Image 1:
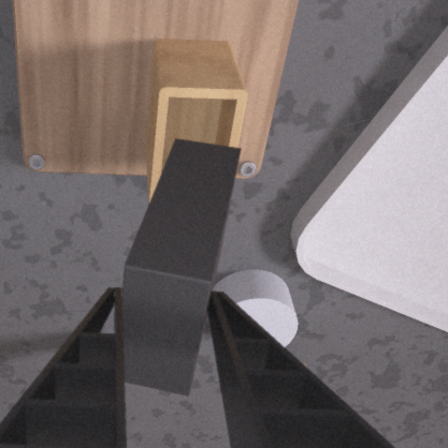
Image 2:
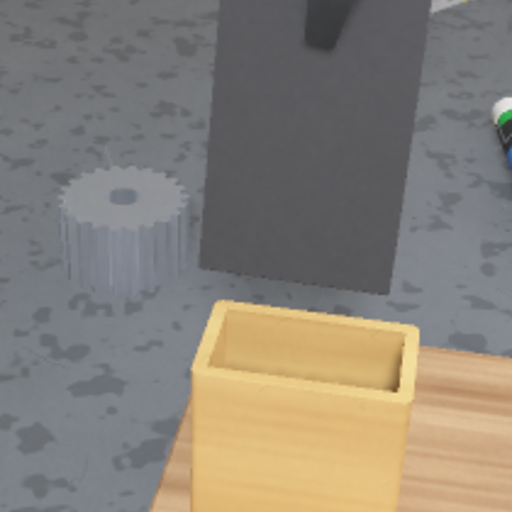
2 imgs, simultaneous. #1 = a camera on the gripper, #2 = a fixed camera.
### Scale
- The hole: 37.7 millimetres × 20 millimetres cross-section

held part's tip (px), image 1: (199, 199)
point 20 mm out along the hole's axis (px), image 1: (200, 190)
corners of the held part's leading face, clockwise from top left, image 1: (175, 137), (241, 147), (220, 254), (163, 243)
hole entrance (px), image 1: (194, 156)
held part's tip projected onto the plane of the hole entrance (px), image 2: (293, 347)
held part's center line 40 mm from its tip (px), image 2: (322, 59)

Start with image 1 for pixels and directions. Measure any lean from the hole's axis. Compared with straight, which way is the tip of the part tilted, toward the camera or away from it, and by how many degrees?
Away from the camera, 4.6°

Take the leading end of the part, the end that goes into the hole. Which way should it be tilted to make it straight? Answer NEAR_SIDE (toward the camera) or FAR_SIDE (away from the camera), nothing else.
NEAR_SIDE
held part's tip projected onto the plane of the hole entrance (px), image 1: (193, 165)
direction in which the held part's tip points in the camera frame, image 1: [0.26, -0.65, 0.71]
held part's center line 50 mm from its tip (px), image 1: (167, 306)

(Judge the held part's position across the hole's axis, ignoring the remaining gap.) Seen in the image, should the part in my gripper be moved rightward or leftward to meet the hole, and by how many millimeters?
Rightward, 1 mm

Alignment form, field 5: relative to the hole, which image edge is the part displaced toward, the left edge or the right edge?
Left edge
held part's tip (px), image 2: (299, 266)

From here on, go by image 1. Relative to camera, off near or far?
Far

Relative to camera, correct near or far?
Near
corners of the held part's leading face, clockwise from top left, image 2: (216, 239), (394, 265), (389, 296), (198, 268)

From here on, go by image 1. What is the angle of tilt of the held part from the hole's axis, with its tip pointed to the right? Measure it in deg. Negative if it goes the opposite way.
13.1

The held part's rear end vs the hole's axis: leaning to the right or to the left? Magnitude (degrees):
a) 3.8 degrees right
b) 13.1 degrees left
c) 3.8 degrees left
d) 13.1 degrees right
b
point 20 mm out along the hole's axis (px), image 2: (315, 266)
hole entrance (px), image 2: (309, 349)
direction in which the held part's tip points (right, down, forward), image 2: [-0.10, 0.93, 0.35]
